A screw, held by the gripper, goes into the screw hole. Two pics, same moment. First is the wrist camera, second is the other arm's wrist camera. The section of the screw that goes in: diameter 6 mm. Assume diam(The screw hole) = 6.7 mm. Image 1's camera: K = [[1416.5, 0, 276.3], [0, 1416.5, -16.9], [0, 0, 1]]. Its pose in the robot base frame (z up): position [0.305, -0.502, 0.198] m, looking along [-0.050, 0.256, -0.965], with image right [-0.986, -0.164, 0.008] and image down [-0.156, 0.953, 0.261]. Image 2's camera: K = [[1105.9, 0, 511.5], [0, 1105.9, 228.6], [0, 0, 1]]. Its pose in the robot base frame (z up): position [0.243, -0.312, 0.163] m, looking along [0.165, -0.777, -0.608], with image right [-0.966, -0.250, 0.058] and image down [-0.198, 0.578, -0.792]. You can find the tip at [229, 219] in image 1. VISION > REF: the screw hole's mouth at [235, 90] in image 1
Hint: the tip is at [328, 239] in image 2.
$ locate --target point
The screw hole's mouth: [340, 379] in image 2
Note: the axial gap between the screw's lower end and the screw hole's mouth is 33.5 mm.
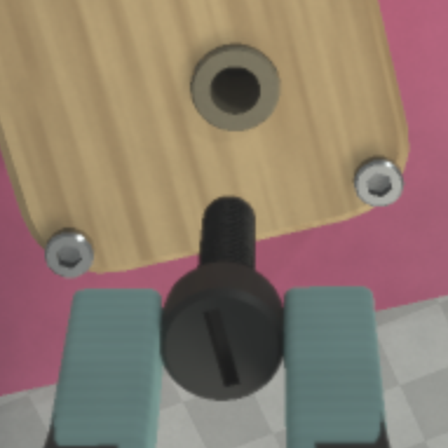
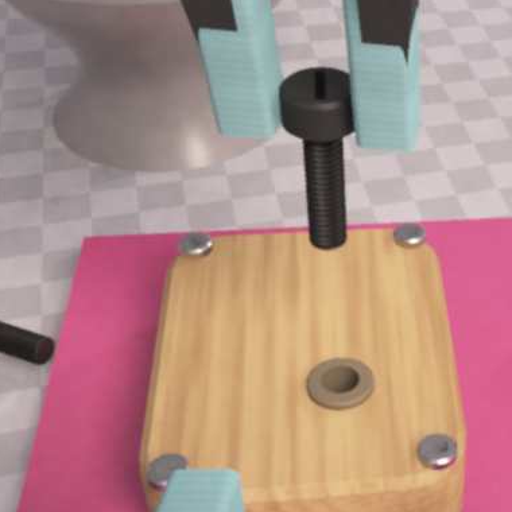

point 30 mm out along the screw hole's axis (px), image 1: [229, 181]
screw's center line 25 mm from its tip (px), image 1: [222, 334]
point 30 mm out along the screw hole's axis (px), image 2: [333, 245]
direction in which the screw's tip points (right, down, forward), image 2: [-0.06, 0.79, 0.61]
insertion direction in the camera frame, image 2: [-0.06, 0.79, 0.61]
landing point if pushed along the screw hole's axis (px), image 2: [336, 391]
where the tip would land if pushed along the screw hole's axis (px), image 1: [235, 111]
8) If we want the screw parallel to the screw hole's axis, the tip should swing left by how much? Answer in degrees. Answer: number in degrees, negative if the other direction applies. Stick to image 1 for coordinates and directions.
0
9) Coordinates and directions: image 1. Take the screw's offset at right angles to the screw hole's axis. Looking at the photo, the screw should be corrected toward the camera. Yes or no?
Yes
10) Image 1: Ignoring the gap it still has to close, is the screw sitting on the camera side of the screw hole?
No
